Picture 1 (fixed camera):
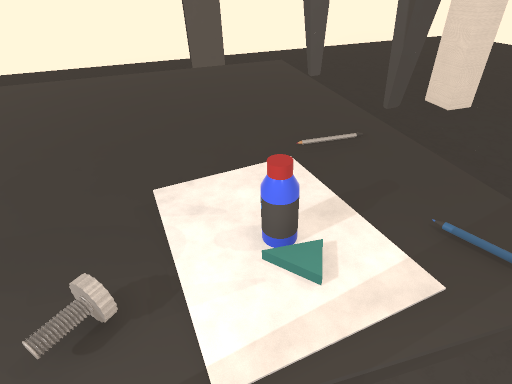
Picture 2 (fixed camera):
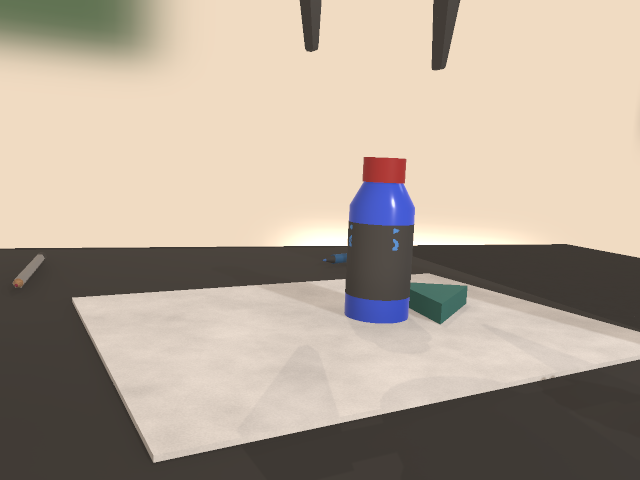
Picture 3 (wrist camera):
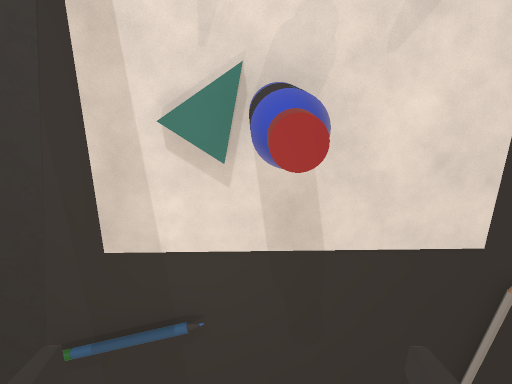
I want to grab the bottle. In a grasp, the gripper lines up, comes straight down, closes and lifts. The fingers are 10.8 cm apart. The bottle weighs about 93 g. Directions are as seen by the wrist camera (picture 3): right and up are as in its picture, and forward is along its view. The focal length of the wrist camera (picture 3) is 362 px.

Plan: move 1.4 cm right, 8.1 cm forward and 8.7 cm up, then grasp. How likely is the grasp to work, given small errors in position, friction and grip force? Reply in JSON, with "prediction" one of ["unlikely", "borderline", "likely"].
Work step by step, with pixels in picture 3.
Open fingertips: (170, 125) and (370, 130)
Their height above the table: 7.3 cm
Way in: clear.
The fingers overlap it by 3.2 cm from their tips.
Width at the pads: 4.3 cm
Once gripped, the pads press on it about 15° from head-on.
Weight: about 93 g
Center of mass: (285, 122), 0.1 cm horizontally from the middle of where it's gripped
The pads can hold that.
Answer: {"prediction": "likely"}

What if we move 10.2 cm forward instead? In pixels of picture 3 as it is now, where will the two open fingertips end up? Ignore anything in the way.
(155, 278) and (336, 280)

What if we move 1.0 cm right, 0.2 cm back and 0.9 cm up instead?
(94, 330) and (441, 330)

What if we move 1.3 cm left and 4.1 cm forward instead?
(82, 313) and (336, 315)

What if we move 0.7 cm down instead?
(63, 380) and (407, 379)

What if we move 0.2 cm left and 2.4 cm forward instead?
(92, 328) and (374, 329)

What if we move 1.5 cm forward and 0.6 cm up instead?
(86, 320) and (389, 321)

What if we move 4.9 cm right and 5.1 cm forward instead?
(232, 306) and (466, 307)
